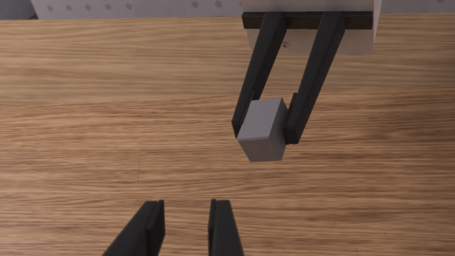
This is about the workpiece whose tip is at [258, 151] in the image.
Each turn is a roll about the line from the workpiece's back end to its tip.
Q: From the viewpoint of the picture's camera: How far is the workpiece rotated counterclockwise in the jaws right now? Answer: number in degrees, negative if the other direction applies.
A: 13
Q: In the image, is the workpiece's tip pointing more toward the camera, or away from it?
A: Toward
